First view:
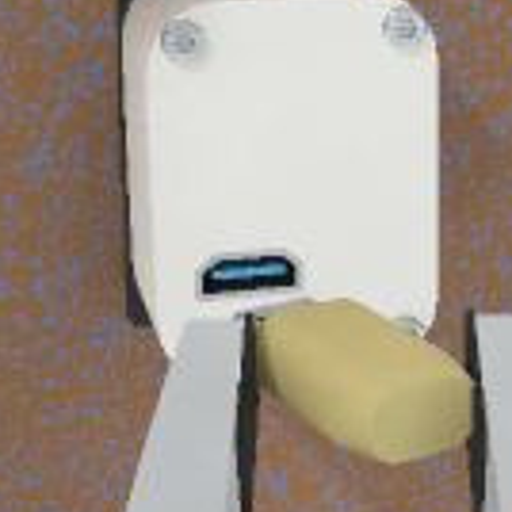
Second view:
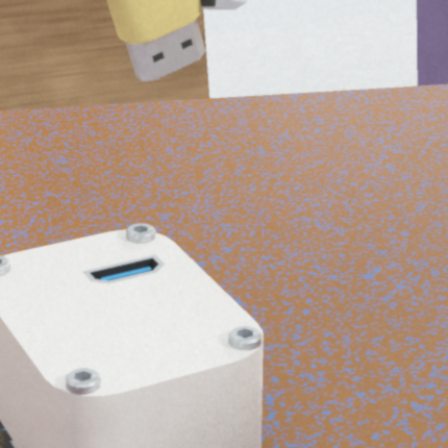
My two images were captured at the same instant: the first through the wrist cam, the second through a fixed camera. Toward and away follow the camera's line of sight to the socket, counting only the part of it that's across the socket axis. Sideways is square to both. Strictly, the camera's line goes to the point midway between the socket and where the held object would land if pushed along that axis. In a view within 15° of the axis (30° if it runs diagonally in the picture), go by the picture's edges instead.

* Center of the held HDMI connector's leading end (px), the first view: (272, 320)
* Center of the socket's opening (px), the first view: (249, 274)
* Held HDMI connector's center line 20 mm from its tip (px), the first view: (356, 374)
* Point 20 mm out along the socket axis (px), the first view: (278, 320)
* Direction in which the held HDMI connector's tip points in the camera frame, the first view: [-0.53, -0.18, 0.83]
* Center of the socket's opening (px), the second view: (126, 270)
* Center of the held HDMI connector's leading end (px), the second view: (173, 66)
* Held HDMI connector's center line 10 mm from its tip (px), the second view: (159, 19)
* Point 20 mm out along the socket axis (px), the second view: (122, 184)
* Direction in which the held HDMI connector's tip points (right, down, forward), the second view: [0.23, 0.77, 0.60]
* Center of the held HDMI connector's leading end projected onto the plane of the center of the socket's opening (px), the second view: (177, 287)
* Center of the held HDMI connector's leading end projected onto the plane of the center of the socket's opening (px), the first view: (204, 206)
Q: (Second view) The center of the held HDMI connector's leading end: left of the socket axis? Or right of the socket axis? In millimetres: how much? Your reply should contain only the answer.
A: 10.6 mm right
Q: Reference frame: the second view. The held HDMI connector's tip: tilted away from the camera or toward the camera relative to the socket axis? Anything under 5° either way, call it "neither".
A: Away
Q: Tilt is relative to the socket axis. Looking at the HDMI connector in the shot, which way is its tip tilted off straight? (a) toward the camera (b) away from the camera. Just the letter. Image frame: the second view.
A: b
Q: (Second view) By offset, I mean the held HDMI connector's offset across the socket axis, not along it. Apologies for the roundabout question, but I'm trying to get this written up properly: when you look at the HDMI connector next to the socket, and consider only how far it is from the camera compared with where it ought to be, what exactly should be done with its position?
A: Move it farther from the camera
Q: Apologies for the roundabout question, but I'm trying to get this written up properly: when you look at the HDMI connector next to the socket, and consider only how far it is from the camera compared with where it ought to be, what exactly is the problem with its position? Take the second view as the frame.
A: It's too close to the camera
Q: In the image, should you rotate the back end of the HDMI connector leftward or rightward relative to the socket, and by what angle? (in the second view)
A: Rightward, 14°
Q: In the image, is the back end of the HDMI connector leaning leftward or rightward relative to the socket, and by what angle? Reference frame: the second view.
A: Leftward, 14°
